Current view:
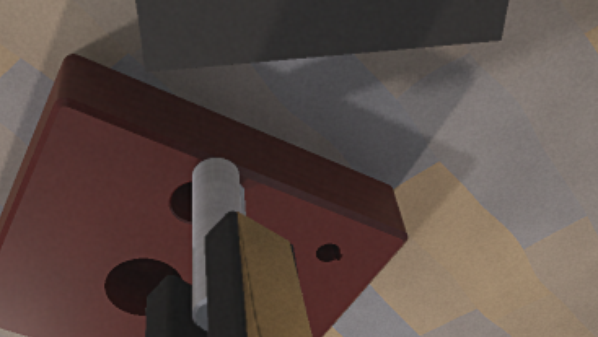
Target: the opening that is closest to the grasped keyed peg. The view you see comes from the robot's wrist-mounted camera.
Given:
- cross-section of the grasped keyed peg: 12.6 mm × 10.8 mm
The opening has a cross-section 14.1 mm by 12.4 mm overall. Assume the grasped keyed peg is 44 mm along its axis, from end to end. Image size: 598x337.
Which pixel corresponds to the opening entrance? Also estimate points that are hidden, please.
(196, 203)
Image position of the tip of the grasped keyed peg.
(215, 175)
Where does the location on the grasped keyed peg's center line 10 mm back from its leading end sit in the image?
(216, 202)
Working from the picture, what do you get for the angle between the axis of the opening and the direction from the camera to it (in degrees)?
38
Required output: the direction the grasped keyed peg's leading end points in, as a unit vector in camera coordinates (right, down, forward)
[0.01, -0.72, 0.70]
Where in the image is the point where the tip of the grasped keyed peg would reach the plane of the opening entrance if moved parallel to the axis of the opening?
(215, 174)
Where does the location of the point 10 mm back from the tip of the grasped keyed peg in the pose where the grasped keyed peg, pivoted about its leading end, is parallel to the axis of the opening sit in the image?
(217, 202)
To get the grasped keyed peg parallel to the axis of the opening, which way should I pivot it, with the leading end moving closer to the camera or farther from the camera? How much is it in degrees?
1° farther
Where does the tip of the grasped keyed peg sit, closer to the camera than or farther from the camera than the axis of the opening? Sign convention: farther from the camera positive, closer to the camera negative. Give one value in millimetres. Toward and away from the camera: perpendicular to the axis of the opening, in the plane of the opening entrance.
-8.0
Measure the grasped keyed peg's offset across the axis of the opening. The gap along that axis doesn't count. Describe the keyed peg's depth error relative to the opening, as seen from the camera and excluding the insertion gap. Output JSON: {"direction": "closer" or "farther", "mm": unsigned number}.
{"direction": "closer", "mm": 8.0}
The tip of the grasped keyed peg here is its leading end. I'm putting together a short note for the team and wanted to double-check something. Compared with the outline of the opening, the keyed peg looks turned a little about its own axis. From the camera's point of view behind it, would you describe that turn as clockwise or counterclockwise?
Clockwise
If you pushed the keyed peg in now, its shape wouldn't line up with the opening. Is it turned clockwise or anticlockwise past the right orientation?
It's turned clockwise past it.
